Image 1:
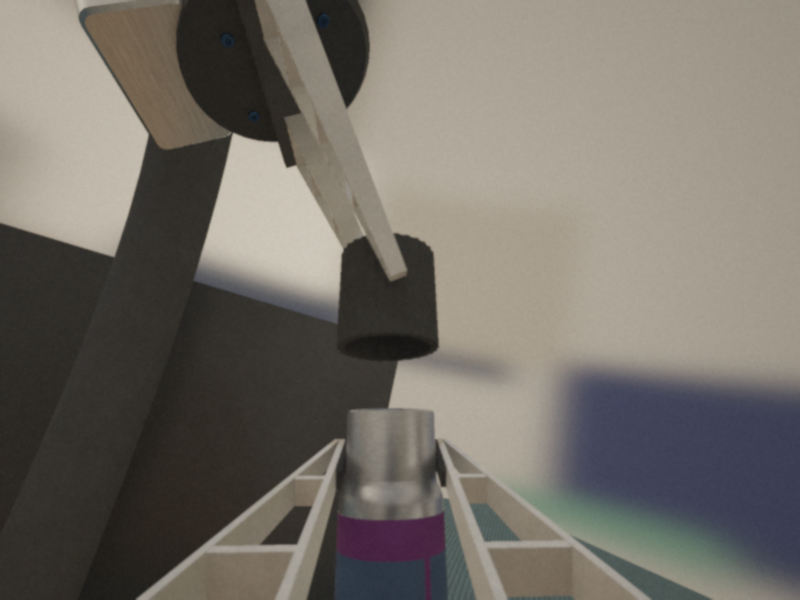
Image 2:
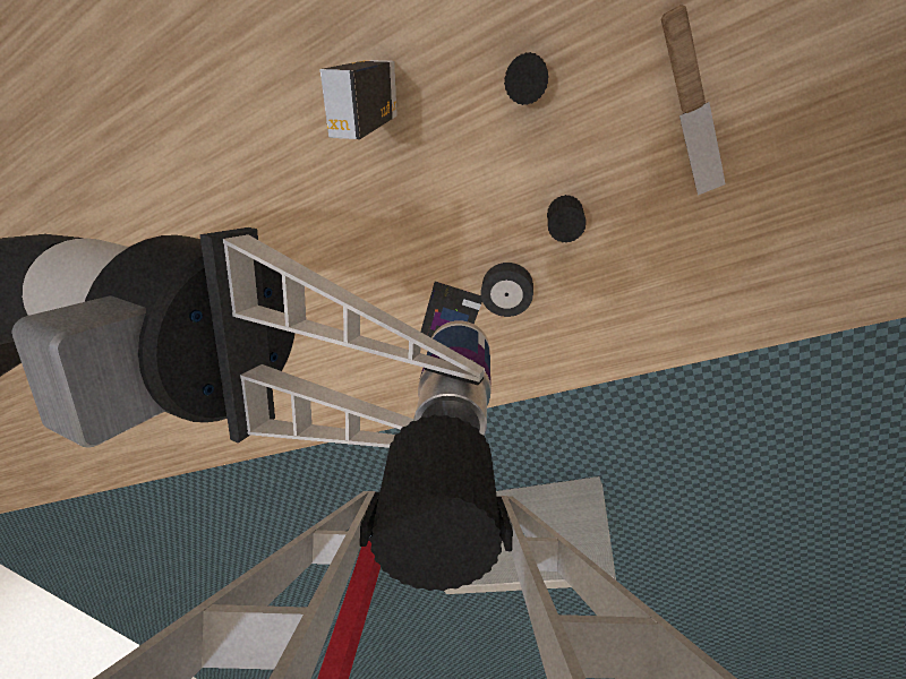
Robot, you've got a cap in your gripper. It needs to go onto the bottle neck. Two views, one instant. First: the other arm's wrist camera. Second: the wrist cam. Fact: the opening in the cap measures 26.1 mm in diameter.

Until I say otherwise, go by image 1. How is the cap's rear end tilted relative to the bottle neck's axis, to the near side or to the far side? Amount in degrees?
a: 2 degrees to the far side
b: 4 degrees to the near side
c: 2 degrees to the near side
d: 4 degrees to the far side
d

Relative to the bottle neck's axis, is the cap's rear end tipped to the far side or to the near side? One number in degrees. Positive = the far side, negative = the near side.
4

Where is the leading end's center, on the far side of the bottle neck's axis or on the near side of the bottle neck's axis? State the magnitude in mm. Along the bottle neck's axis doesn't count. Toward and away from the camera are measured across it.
1.8 mm to the near side

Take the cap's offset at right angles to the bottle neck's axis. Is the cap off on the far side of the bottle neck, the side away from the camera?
No

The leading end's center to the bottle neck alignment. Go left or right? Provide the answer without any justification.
right

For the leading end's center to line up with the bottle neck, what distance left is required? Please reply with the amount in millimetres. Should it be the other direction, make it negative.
-0.9
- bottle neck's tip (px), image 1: [391, 411]
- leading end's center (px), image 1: [387, 348]
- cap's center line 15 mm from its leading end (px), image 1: [387, 303]
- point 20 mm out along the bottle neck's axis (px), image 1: [391, 344]
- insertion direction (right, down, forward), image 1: [0.01, 0.94, -0.34]
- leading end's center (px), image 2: [439, 458]
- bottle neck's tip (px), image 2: [449, 426]
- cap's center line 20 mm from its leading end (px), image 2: [437, 508]
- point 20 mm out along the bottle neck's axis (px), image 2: [445, 465]
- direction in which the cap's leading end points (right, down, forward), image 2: [0.00, -0.40, 0.91]
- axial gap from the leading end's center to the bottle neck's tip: 18.3 mm
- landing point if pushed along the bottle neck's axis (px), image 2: [444, 423]
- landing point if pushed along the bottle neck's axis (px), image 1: [387, 410]
